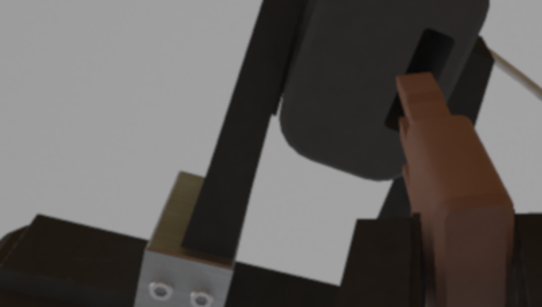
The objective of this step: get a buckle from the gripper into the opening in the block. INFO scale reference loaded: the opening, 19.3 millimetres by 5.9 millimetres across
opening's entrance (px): (418, 83)
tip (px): (416, 125)
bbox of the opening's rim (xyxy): [382, 25, 456, 137]
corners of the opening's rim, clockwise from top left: (425, 25), (456, 39), (412, 137), (382, 126)
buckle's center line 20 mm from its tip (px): (438, 185)
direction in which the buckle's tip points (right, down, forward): [-0.15, -0.55, 0.82]
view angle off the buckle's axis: 25°
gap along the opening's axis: 14.8 mm
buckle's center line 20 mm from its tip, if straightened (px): (430, 181)
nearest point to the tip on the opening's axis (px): (427, 115)
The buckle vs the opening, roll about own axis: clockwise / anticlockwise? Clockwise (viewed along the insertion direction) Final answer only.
anticlockwise
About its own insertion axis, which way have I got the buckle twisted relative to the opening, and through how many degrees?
Counterclockwise, through 27 degrees.
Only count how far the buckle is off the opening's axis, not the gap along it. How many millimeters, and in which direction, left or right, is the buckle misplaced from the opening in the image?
2.0 mm, left
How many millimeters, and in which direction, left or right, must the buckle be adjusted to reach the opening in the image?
2.0 mm, right
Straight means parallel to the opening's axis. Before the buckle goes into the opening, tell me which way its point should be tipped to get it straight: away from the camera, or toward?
Away
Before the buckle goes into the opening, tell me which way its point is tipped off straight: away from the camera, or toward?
Toward
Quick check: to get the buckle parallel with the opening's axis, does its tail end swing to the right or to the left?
left
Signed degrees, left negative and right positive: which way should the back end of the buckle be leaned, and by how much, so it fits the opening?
-3°
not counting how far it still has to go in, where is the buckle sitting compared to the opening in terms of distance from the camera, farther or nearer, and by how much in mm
farther, 1.2 mm
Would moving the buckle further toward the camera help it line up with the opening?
Yes
